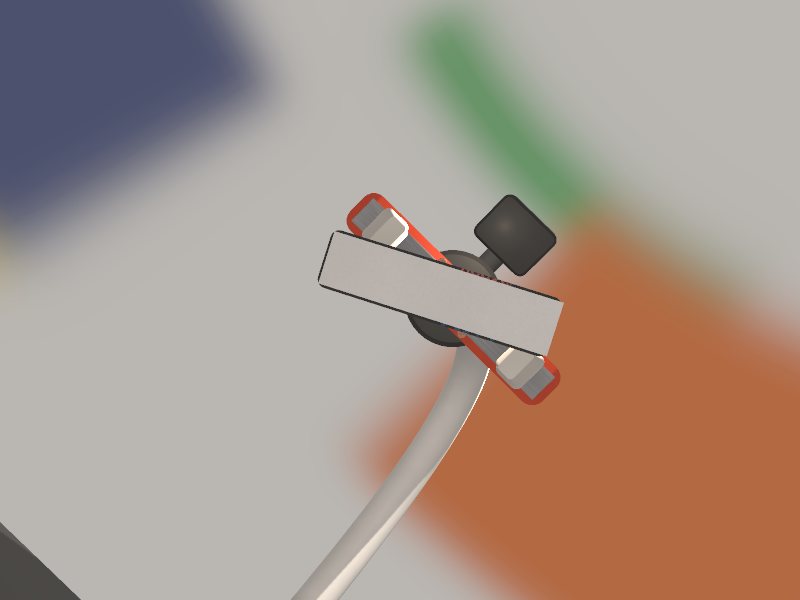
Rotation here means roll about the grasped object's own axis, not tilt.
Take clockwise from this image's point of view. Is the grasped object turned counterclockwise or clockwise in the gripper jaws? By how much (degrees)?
27 degrees counterclockwise
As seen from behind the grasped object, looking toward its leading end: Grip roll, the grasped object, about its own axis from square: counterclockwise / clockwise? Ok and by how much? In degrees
27 degrees clockwise
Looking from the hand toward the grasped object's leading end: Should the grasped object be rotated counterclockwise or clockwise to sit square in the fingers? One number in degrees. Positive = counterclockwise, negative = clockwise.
27
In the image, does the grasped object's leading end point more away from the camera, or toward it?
Toward
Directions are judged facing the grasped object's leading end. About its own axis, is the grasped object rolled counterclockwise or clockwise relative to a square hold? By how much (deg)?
27 degrees counterclockwise
